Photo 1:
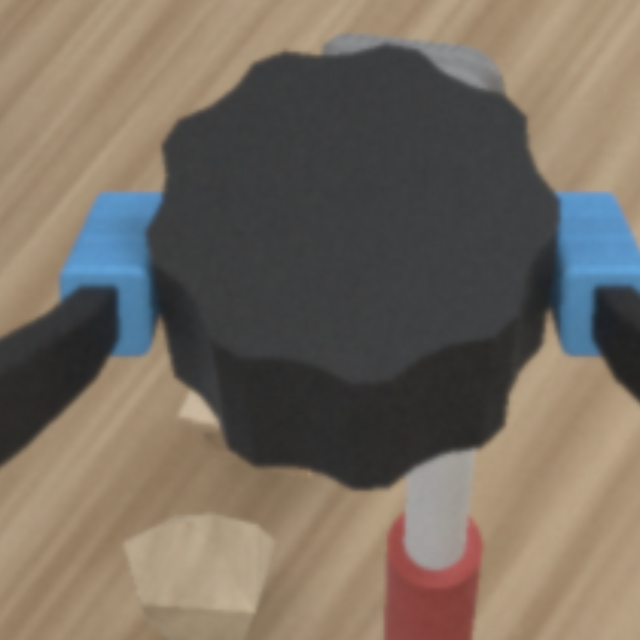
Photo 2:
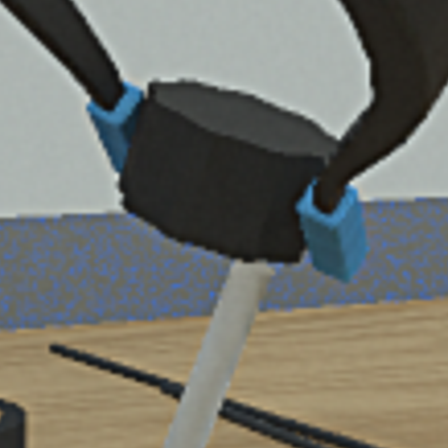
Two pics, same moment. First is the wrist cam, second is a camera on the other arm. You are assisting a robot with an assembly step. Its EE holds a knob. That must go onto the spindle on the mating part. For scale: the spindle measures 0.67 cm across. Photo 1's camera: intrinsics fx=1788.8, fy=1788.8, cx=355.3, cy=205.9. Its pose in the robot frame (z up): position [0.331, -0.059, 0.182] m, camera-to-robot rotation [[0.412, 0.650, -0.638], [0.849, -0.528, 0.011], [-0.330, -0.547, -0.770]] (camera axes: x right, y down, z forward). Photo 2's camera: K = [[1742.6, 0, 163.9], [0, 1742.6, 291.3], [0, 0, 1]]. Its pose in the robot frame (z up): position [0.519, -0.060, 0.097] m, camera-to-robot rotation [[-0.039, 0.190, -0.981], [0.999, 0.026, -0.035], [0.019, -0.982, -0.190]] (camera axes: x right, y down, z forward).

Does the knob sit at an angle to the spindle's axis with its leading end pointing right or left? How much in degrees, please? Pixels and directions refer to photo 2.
right, 2°

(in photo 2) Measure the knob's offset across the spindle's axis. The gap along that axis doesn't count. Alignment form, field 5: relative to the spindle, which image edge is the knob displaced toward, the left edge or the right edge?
Left edge

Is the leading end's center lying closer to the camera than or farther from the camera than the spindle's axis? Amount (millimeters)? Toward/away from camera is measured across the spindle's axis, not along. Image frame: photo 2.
farther, 1.0 mm

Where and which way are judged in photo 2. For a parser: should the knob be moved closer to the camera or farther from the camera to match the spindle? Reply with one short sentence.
It should be moved closer to the camera.

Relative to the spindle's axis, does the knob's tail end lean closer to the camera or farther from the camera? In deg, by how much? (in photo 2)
closer, 3°

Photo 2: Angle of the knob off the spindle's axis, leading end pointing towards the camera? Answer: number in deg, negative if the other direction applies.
-3
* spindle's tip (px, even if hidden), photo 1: [450, 325]
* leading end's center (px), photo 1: [354, 321]
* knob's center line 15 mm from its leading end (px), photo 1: [352, 226]
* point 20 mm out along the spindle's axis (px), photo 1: [460, 187]
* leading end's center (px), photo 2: [211, 222]
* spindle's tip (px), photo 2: [254, 265]
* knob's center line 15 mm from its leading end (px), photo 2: [240, 137]
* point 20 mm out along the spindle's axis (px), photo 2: [297, 152]
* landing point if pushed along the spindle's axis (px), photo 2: [203, 244]
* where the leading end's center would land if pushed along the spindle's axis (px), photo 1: [355, 346]
